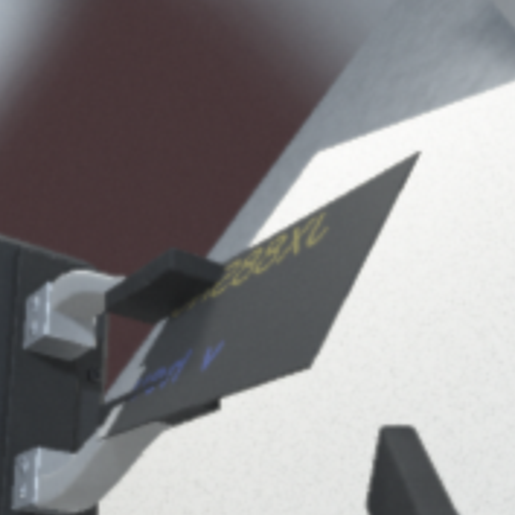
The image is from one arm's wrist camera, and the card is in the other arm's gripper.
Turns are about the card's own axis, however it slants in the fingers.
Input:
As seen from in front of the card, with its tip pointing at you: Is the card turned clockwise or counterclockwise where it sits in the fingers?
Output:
Clockwise
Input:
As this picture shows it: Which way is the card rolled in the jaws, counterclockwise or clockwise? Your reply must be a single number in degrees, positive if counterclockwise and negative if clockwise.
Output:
-26.7
